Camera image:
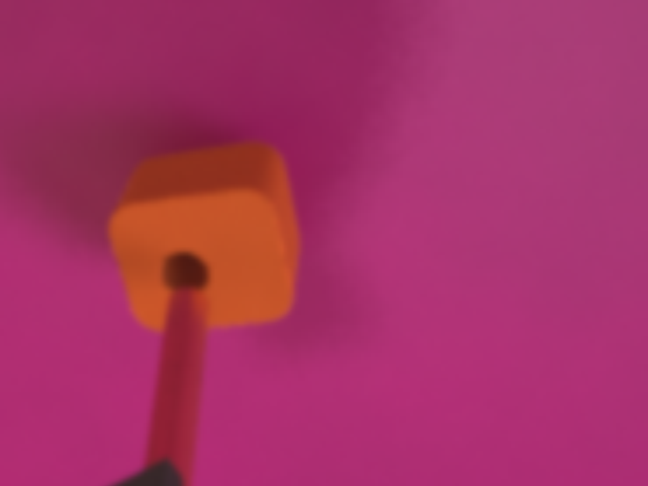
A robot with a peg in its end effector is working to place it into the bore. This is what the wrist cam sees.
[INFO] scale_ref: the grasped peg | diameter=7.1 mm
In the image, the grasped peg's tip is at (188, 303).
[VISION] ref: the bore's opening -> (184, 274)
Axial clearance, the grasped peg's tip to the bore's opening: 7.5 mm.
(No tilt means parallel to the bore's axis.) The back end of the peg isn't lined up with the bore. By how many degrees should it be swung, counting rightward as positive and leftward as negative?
-7°

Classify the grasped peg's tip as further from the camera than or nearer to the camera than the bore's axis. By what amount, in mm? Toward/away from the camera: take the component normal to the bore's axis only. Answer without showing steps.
further, 0.3 mm

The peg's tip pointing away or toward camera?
toward
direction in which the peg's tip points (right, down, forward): [0.12, -0.69, 0.71]
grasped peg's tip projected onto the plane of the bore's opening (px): (195, 279)
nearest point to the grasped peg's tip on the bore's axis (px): (176, 298)
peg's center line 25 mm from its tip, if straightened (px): (160, 398)
